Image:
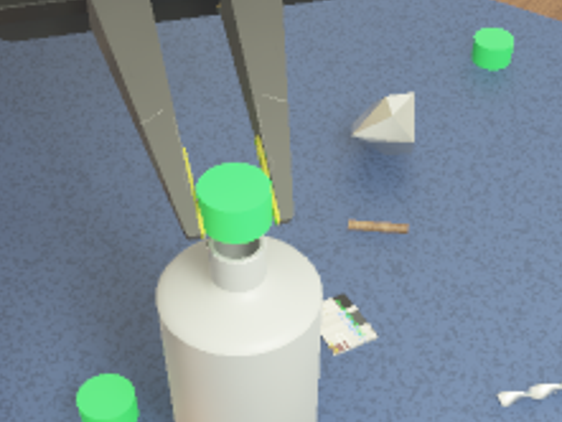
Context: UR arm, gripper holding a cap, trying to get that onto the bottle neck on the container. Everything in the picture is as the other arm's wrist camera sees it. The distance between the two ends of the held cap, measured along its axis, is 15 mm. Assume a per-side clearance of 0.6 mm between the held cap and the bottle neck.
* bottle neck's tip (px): [236, 242]
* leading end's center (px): [235, 219]
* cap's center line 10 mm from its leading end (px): [234, 197]
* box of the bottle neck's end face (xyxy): [208, 223, 264, 261]
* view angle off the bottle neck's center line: 46 degrees
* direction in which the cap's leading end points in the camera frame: [-0.02, 0.63, 0.77]
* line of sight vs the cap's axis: 47 degrees
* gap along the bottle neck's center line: 11.4 mm
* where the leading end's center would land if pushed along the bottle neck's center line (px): [237, 242]

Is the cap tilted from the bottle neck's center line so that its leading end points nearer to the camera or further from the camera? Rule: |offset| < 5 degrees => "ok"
ok

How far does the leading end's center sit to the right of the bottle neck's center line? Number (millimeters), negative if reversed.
0.1
